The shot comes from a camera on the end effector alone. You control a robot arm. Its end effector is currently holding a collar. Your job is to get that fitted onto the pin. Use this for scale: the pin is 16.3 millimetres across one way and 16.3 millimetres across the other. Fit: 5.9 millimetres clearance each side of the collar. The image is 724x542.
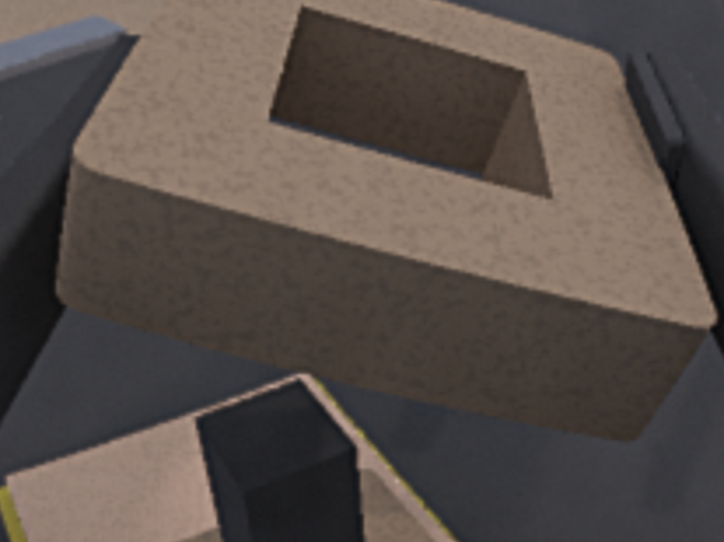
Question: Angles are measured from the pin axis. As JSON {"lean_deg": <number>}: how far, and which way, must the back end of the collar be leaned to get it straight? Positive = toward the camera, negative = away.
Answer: {"lean_deg": -6.6}
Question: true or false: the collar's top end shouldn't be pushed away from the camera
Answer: false
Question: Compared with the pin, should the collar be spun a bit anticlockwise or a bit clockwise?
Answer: anticlockwise
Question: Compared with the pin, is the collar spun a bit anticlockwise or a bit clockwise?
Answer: clockwise
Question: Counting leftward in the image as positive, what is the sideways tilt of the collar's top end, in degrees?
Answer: -18.2°
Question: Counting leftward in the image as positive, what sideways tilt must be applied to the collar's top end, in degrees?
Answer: 18.2°
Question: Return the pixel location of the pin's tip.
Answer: (273, 431)
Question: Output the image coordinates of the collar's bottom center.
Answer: (372, 209)
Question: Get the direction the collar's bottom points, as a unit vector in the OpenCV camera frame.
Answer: [-0.29, 0.84, 0.46]
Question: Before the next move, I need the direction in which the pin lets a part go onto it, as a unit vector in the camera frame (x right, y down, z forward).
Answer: [0.03, 0.91, 0.41]
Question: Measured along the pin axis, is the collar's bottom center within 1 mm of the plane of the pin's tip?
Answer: No
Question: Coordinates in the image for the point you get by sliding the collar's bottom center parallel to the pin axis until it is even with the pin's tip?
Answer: (383, 423)
